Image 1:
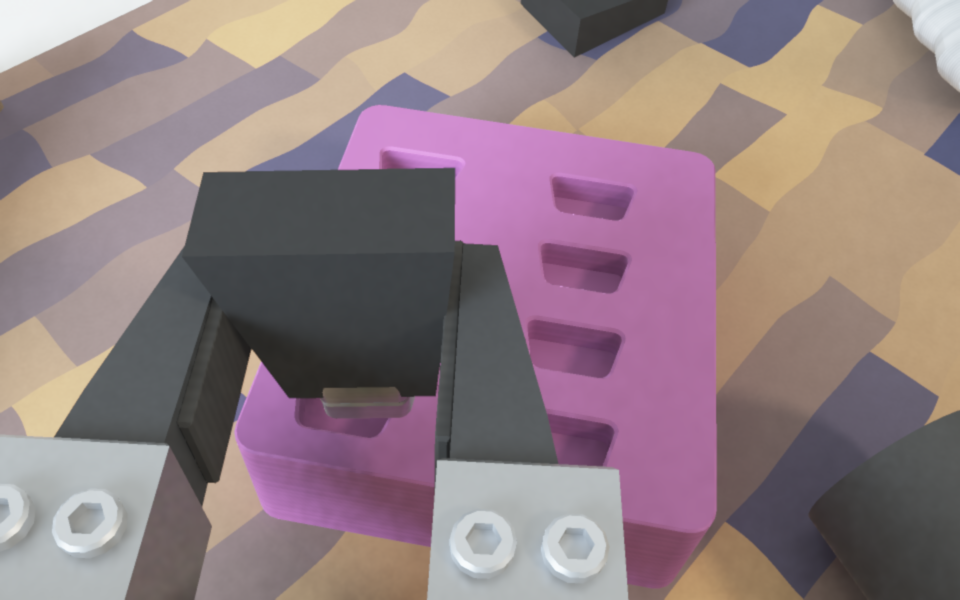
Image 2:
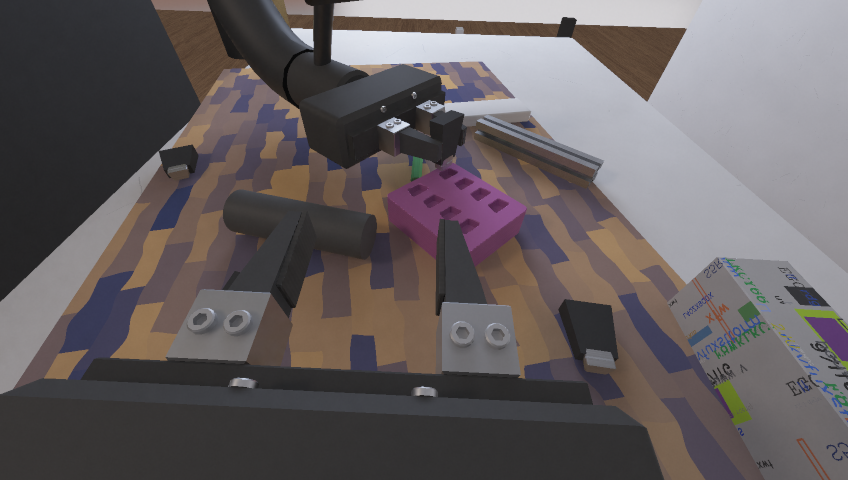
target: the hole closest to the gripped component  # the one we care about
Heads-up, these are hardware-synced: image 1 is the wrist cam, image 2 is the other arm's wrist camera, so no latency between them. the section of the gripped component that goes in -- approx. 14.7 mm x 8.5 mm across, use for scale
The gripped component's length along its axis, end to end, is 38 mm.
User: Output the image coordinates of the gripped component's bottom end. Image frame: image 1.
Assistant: (370, 392)

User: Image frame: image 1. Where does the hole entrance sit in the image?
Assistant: (345, 403)

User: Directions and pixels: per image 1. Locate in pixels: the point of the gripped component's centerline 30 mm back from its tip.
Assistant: (336, 258)

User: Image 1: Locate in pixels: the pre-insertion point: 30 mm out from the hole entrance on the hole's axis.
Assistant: (324, 275)

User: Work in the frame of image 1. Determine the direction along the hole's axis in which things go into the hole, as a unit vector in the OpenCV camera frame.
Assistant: [-0.05, 0.61, 0.79]

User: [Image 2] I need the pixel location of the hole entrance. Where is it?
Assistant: (447, 173)

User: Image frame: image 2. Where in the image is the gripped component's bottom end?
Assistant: (442, 166)

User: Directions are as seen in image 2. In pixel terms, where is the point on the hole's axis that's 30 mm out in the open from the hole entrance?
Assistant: (451, 138)

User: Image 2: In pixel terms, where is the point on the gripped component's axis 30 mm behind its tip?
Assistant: (446, 128)

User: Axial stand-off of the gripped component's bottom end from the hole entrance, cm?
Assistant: 0.76 cm

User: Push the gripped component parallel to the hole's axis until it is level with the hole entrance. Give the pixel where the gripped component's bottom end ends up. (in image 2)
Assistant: (442, 174)

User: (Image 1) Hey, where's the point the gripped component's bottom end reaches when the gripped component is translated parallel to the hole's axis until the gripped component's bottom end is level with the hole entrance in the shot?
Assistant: (373, 419)

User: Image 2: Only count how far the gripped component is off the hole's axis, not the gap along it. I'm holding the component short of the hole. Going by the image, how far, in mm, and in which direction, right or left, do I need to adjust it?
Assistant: 4.4 mm, right

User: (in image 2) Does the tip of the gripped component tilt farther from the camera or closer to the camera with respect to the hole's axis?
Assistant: closer

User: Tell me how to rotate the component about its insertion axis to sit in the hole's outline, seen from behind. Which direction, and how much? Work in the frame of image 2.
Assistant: Clockwise, 10 degrees

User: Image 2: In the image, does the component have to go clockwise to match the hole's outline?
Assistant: Yes.

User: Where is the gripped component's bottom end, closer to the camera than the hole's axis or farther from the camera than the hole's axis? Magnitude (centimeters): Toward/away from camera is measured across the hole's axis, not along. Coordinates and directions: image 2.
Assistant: closer, 0.24 cm

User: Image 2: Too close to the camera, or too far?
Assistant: Too close.

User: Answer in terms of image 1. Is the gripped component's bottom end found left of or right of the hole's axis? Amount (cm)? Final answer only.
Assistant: right, 0.37 cm

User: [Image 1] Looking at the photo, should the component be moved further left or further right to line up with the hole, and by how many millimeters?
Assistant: Further left, 3.7 mm
